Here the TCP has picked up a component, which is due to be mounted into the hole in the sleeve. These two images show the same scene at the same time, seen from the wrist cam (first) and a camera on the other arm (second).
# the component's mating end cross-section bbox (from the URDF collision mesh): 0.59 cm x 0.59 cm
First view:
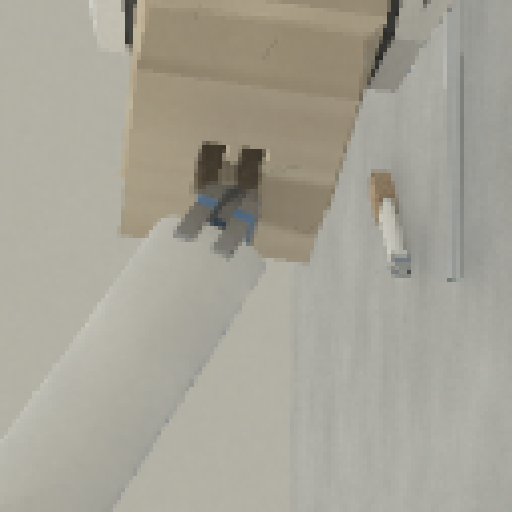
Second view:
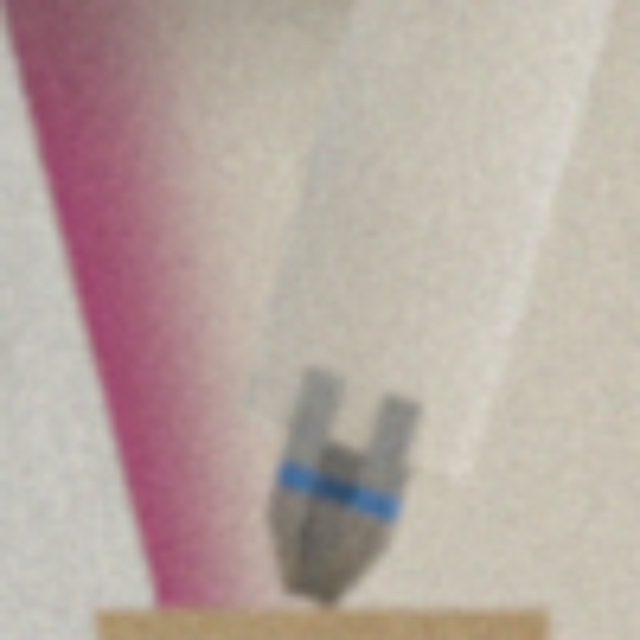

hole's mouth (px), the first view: [228, 173]
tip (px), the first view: [244, 196]
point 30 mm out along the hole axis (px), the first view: [186, 415]
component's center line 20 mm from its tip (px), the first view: [155, 328]
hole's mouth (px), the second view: [343, 611]
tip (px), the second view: [309, 600]
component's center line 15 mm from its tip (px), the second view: [395, 305]
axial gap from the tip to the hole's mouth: 0.6 mm
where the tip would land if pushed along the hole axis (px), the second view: [309, 611]
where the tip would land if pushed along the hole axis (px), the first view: [244, 192]
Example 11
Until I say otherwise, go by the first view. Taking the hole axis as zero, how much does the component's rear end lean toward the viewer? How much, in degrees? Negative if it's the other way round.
2
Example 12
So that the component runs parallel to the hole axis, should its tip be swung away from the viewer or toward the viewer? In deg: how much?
2° toward
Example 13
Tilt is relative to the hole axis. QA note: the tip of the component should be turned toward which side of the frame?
Left
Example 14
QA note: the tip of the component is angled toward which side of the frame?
Right
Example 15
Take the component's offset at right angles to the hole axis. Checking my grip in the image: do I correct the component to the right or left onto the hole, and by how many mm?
Left, 1.9 mm
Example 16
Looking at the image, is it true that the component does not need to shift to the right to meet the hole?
Yes
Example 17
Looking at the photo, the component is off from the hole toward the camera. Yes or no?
No
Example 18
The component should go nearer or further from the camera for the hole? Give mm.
Nearer, 2.1 mm.
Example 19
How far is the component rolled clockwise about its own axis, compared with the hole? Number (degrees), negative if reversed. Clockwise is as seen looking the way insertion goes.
0
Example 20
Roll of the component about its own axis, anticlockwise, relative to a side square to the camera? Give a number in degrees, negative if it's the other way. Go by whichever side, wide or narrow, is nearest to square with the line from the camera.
17
